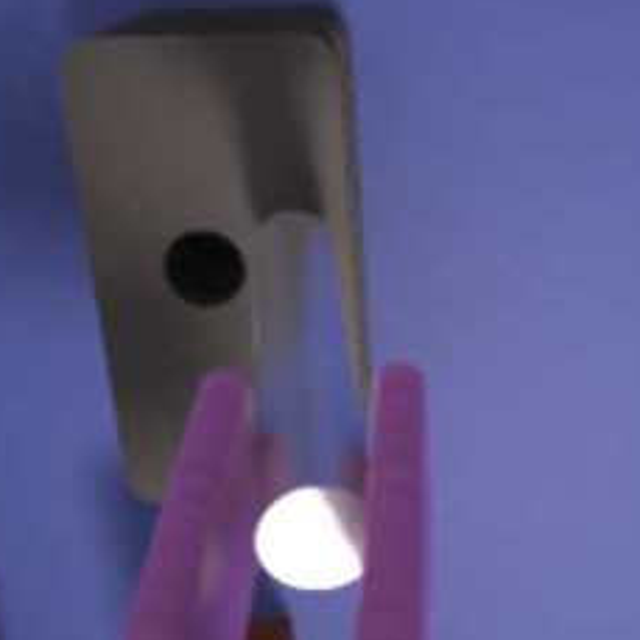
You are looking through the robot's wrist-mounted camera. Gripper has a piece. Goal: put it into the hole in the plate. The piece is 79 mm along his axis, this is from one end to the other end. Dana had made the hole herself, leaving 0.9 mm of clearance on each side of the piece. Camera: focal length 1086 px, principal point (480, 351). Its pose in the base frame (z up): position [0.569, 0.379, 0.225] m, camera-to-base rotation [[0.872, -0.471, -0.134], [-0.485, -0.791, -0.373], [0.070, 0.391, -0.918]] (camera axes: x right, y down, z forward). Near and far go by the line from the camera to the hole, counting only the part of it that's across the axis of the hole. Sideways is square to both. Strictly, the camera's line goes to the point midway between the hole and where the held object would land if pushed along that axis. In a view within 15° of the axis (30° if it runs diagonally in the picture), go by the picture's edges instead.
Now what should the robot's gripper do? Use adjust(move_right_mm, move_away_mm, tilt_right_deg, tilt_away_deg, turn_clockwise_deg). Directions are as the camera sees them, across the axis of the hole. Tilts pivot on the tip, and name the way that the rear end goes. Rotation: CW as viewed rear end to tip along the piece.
adjust(-12.0, 12.9, -8, -1, 0)

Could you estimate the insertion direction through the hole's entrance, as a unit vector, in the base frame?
[0.00, 0.00, -1.00]

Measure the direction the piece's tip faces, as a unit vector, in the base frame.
[-0.06, 0.13, -0.99]

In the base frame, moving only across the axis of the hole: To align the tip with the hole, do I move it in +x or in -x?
-x
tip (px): (293, 245)
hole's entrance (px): (204, 269)
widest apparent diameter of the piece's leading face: 76 px
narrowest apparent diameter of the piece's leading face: 69 px
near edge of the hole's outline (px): (218, 233)
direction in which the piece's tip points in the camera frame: [-0.19, -0.46, 0.87]
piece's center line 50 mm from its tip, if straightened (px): (256, 369)
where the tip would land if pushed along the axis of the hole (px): (297, 230)
